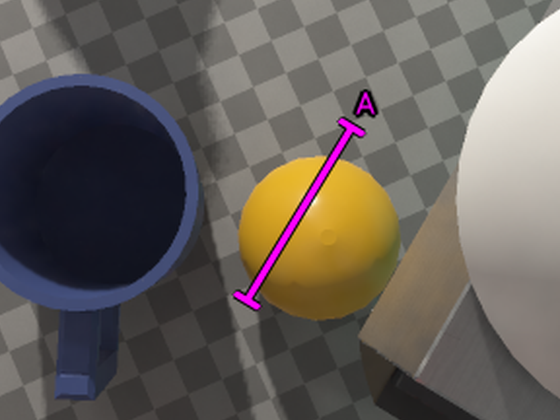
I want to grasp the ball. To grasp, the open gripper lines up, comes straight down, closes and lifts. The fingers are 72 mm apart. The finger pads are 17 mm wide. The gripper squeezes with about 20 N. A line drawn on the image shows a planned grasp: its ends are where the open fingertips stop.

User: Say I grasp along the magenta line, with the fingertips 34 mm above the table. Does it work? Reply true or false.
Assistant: true
